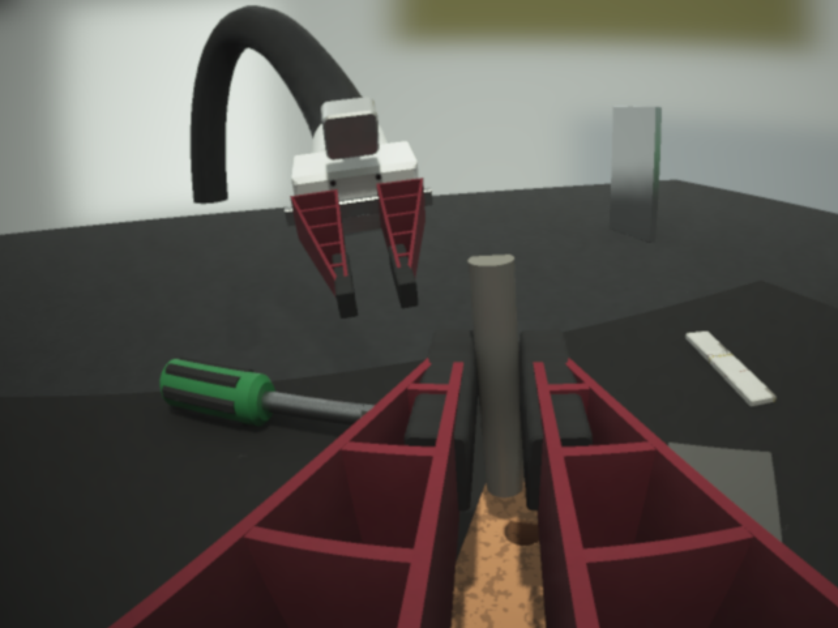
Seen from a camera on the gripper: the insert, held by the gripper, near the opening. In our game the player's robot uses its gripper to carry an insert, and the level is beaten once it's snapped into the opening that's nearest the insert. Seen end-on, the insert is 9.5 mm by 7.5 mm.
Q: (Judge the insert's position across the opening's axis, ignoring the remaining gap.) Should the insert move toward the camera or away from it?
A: toward
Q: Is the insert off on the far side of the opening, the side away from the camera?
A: Yes
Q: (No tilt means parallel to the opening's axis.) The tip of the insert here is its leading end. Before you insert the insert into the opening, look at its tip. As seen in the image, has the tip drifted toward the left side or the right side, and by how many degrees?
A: The right side, 3 degrees
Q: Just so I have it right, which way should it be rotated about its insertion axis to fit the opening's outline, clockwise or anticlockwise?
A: Clockwise
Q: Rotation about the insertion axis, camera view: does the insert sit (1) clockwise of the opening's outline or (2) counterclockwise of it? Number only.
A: 2
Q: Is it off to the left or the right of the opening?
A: left
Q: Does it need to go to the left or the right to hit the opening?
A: right
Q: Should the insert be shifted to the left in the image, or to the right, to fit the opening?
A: It should be shifted to the right.
